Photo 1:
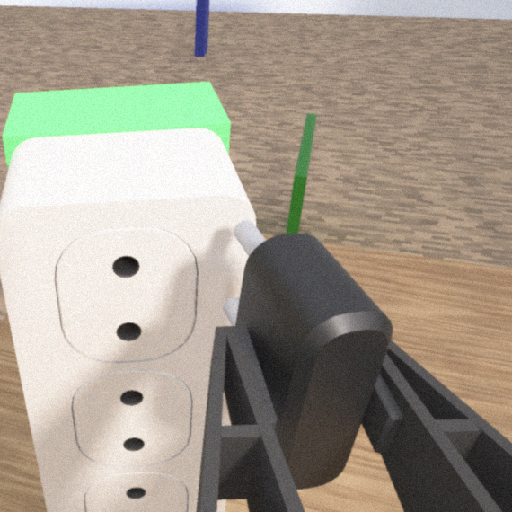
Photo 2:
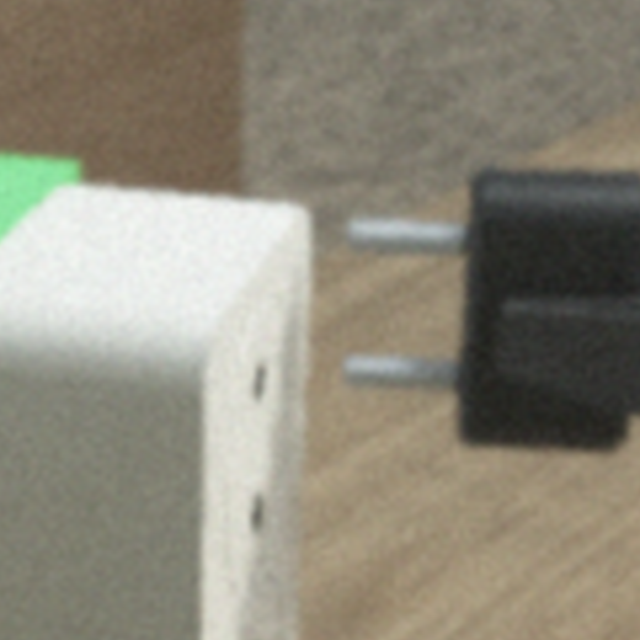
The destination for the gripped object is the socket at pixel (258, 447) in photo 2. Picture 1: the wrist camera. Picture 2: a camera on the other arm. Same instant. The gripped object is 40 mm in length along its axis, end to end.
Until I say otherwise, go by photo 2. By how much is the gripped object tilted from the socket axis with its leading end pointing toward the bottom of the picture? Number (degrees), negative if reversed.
4
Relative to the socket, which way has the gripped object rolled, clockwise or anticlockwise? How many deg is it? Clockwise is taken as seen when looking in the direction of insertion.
Clockwise, 3°
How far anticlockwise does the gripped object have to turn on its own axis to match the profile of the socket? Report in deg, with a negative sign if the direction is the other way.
3
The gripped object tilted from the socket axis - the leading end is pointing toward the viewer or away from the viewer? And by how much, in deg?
Toward, 8°
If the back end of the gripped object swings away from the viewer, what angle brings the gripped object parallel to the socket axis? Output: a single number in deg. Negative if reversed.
-8
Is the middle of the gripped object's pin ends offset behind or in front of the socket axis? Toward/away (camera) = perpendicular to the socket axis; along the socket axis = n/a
Behind
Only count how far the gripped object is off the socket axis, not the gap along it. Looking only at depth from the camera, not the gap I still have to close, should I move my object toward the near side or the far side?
Toward the near side.
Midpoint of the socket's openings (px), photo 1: [127, 300]
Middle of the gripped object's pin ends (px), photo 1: [237, 267]
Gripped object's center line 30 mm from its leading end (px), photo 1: [303, 372]
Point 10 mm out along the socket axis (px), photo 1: [130, 330]
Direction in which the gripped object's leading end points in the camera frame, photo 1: [-0.19, -0.55, 0.82]
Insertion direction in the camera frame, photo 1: [-0.03, -0.57, 0.82]
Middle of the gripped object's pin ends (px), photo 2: [346, 305]
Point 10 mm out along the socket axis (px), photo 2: [331, 456]
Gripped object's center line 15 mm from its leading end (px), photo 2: [456, 309]
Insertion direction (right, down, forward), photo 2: [-0.96, -0.15, 0.24]
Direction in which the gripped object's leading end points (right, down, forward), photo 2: [-0.99, -0.06, 0.12]
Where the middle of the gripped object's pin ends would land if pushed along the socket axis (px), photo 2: [300, 300]
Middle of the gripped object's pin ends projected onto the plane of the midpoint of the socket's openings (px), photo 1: [230, 249]
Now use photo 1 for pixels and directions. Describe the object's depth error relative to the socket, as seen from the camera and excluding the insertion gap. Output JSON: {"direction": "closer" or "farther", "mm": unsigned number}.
{"direction": "closer", "mm": 8.2}
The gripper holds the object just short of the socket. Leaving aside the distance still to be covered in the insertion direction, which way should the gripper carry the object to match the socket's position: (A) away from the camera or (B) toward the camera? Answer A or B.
A
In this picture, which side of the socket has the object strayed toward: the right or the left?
It has strayed toward the right.
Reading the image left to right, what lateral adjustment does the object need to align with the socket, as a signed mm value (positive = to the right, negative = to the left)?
-24.5 mm
